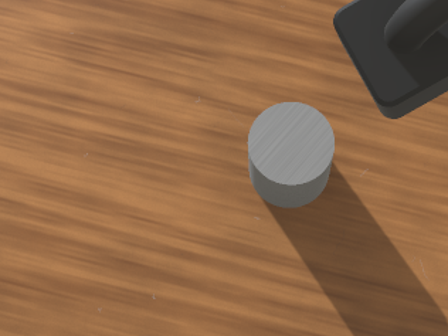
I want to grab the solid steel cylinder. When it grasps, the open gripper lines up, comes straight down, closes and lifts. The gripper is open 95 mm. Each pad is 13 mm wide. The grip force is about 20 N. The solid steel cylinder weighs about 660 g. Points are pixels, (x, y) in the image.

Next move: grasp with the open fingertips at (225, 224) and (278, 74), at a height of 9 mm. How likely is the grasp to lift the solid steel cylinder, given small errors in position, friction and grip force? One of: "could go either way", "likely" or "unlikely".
unlikely
